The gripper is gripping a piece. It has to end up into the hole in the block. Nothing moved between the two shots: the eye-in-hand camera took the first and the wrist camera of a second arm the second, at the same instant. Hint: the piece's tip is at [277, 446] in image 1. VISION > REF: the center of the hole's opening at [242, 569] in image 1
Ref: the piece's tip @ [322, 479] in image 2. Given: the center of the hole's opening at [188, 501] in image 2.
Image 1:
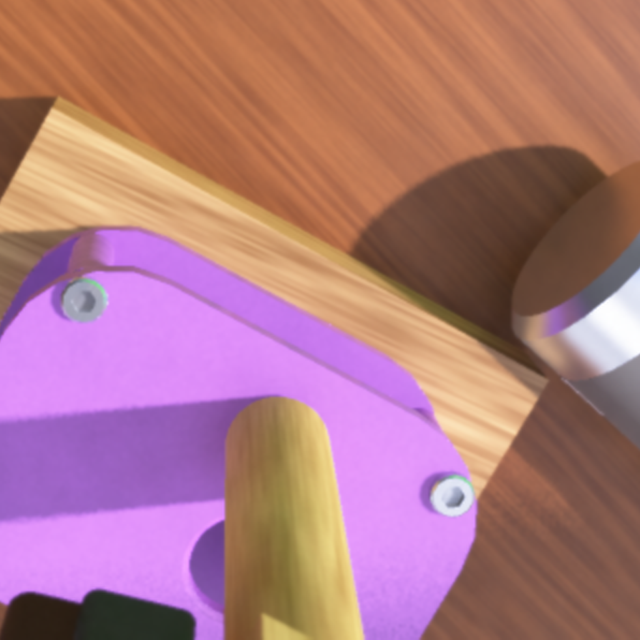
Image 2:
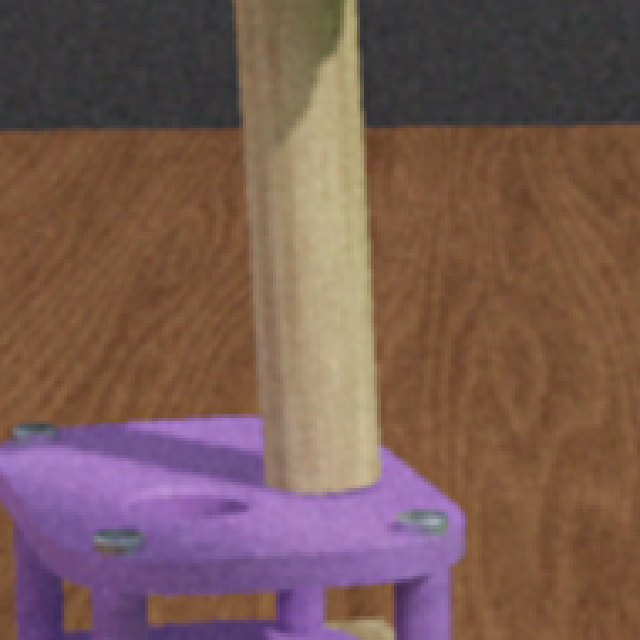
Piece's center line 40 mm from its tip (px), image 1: [292, 625]
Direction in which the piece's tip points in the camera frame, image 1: [-0.03, -0.20, 0.98]
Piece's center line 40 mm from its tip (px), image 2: [298, 61]
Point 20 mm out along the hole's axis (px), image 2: [186, 292]
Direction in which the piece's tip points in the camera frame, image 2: [0.09, 0.97, 0.24]
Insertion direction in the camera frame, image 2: [0.03, 0.97, 0.25]
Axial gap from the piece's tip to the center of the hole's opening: 0.5 mm
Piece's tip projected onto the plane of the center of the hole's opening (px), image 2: [322, 484]
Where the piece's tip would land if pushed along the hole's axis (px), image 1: [277, 444]
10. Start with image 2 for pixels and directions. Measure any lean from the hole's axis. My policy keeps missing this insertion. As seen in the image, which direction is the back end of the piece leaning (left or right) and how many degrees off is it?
Left, 3 degrees
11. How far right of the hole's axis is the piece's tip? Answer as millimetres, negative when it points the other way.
12.7
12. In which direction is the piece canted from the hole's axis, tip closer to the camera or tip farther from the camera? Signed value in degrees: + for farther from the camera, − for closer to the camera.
0
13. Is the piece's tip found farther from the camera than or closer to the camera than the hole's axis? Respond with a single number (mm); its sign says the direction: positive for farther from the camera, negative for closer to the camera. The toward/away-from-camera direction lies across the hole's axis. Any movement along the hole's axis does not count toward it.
6.8
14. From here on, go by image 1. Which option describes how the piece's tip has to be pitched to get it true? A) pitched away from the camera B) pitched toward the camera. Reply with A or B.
A
